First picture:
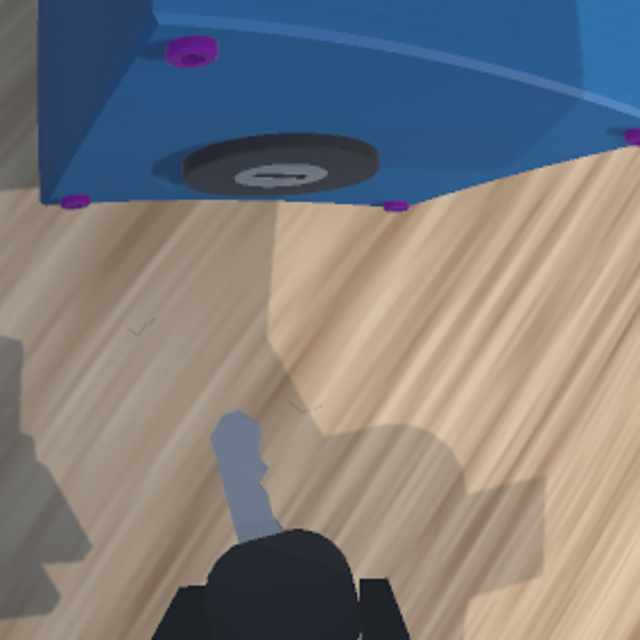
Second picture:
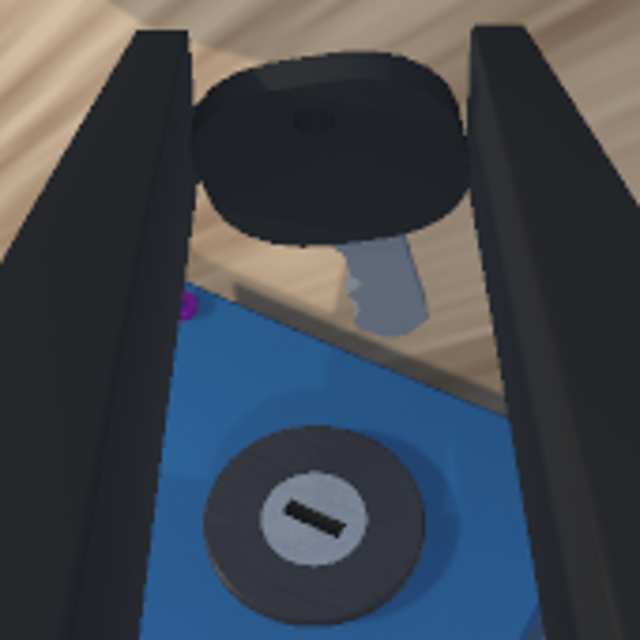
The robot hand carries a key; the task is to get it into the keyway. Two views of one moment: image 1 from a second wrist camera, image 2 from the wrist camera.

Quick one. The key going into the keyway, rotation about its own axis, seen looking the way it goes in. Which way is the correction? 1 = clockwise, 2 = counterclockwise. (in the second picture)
1
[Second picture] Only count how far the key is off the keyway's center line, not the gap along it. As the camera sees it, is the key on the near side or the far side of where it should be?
the far side
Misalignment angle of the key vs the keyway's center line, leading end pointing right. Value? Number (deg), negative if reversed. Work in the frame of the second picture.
+11
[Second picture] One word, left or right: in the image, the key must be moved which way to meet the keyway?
left
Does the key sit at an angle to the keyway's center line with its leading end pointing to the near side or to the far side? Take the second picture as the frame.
Far side
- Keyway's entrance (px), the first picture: [280, 175]
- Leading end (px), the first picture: [231, 412]
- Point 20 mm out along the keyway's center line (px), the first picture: [287, 296]
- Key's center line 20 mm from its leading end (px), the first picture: [261, 526]
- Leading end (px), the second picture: [395, 327]
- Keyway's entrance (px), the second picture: [313, 518]
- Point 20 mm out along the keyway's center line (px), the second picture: [308, 450]
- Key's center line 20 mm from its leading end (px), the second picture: [362, 237]
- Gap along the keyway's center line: 38.5 mm
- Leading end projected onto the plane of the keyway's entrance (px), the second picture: [391, 478]
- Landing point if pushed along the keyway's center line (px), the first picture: [217, 190]
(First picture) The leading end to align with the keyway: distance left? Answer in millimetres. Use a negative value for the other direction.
-10.4
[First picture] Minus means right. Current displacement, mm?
10.4 mm
